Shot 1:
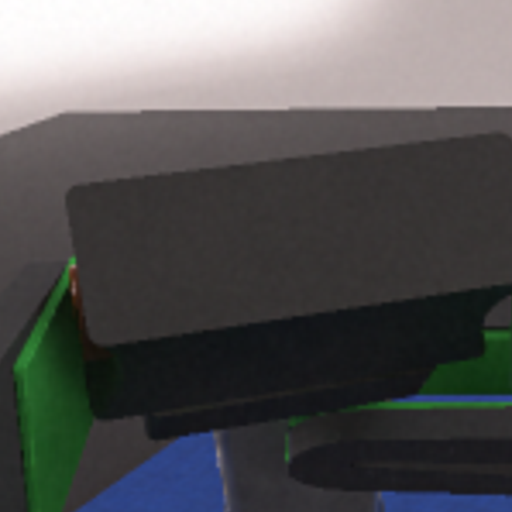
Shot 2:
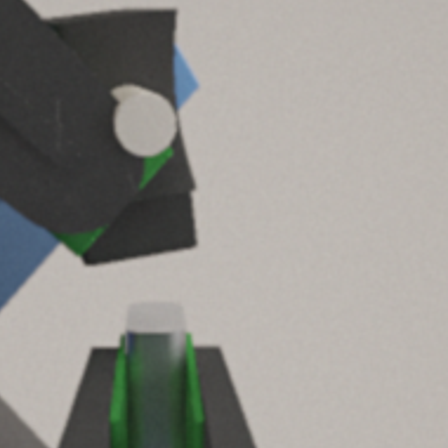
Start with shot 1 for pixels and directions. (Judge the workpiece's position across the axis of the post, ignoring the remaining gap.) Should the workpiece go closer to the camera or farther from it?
Farther
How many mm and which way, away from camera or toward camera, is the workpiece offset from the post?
5 mm toward the camera.
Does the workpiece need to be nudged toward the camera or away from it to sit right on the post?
Away from it
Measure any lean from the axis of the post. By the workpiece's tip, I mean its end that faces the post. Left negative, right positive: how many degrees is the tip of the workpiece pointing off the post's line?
-8.2°
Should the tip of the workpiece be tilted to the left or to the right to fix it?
The tip should be tilted to the right.
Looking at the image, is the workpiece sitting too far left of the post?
Yes
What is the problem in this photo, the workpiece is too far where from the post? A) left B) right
A
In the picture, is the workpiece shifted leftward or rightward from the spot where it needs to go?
It's shifted leftward.
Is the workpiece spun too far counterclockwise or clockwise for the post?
Counterclockwise
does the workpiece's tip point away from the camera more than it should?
yes
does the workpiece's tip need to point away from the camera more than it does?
no
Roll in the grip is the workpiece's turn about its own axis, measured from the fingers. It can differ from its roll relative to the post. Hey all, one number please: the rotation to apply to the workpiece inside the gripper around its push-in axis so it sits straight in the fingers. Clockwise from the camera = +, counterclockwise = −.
11.1°
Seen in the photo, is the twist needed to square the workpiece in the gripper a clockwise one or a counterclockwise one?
It's a clockwise twist.
